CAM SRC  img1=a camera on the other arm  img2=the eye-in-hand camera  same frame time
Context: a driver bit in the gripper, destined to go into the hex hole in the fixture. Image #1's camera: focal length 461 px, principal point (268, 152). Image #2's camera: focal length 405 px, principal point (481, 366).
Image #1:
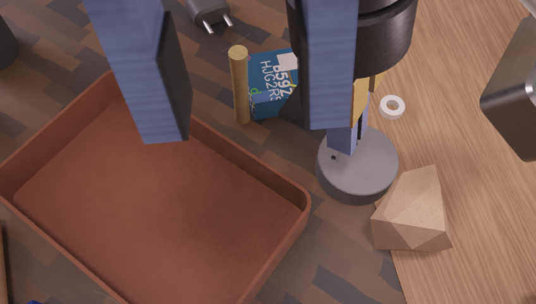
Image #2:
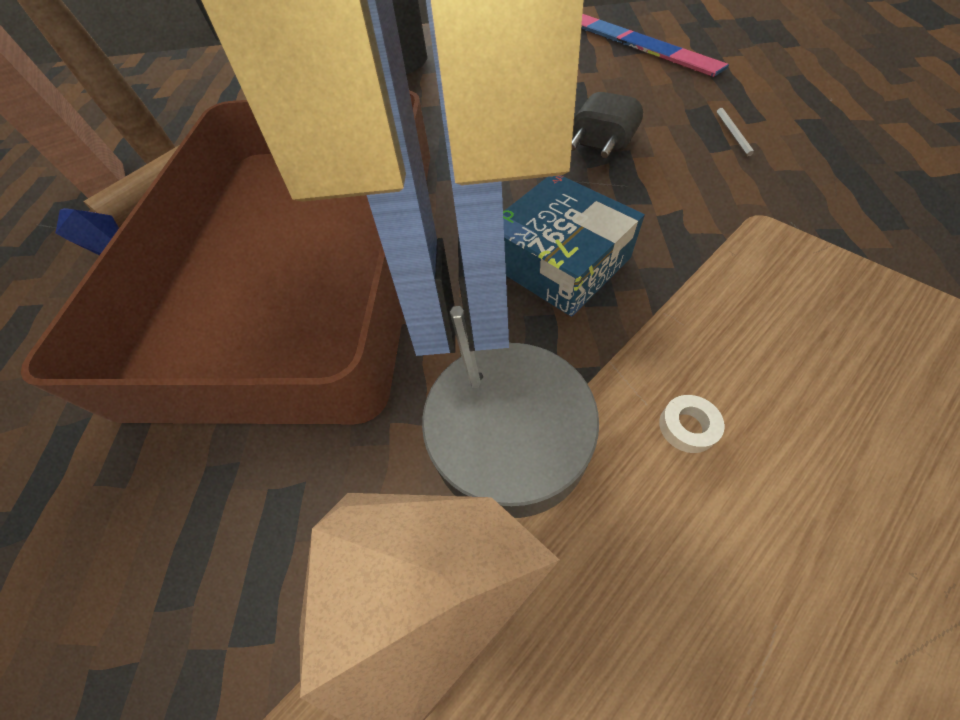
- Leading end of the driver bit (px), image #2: (475, 383)
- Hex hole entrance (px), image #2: (477, 376)
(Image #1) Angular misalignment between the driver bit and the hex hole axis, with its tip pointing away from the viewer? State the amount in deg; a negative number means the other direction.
2
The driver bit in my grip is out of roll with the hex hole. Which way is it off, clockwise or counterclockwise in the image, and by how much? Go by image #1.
Counterclockwise, by 11°.
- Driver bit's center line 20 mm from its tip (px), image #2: (468, 358)
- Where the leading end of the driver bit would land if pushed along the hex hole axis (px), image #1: (337, 161)
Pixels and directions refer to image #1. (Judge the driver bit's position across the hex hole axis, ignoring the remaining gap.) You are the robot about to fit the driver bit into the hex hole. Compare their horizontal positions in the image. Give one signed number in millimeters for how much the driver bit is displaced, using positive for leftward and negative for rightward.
-3.5 mm
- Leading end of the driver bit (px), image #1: (337, 160)
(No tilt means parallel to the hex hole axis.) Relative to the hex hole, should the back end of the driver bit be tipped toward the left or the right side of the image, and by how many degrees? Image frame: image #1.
Toward the left side, 5 degrees
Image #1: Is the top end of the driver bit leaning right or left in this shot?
Right.
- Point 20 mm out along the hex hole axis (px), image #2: (472, 345)
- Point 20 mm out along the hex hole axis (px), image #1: (337, 144)
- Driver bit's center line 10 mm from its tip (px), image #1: (340, 154)
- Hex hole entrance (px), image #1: (333, 157)
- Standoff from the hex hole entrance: 1.7 mm
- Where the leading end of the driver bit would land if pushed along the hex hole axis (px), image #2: (475, 385)
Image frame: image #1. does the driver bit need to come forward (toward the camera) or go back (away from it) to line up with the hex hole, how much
back, 1.7 mm
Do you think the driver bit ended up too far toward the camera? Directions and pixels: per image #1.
Yes
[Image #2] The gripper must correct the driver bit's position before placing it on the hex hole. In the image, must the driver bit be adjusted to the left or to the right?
To the right
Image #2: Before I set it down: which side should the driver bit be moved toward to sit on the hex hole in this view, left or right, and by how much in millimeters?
Right, 1.4 millimeters
